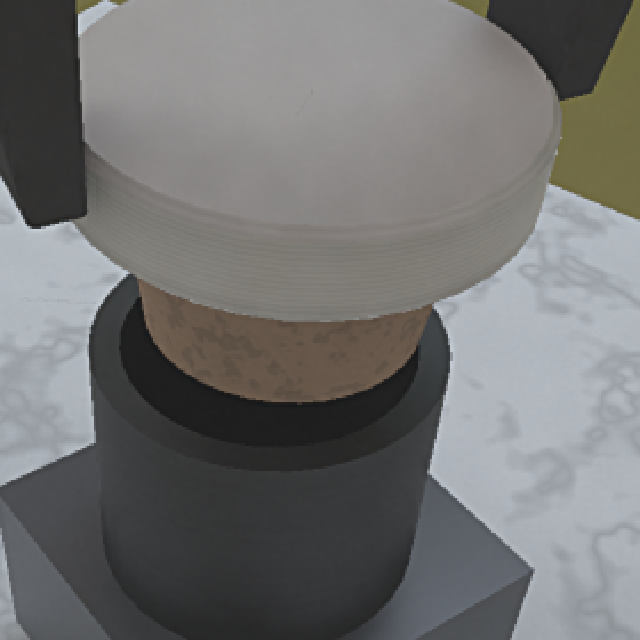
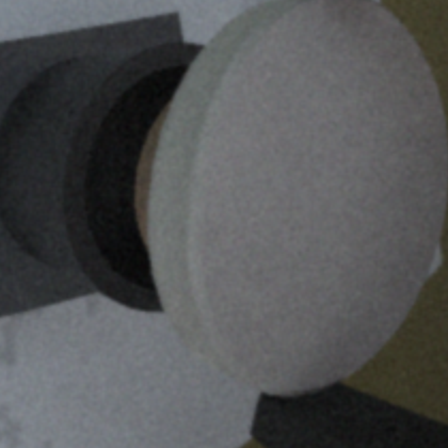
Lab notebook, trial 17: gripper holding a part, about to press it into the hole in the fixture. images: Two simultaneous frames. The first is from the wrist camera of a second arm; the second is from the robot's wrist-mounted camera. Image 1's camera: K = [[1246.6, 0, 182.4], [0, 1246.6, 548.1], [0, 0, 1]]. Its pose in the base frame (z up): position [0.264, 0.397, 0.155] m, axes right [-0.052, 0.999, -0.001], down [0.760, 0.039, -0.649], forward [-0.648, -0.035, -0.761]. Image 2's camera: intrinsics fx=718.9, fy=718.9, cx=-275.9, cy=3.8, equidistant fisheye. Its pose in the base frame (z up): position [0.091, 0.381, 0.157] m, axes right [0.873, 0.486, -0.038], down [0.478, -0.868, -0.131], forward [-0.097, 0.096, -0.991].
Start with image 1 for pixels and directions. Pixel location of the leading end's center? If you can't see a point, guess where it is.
(283, 308)
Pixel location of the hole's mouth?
(268, 341)
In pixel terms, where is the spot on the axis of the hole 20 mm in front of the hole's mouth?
(279, 188)
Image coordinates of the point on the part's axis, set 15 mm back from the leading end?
(295, 187)
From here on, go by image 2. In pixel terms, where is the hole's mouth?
(180, 179)
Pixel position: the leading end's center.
(220, 182)
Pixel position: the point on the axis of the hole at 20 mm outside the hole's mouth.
(262, 191)
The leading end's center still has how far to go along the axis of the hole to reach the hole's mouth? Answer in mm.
6.8 mm
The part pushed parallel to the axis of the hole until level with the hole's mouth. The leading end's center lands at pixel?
(194, 178)
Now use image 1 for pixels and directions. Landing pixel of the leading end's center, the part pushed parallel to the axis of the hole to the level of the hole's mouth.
(279, 356)
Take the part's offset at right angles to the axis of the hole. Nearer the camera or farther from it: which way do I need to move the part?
Farther from it.
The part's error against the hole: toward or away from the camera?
Toward
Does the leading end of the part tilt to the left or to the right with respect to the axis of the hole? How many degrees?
left, 1°
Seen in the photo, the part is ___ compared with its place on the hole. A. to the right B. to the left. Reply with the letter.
A
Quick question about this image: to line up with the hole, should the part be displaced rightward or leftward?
It should be displaced leftward.
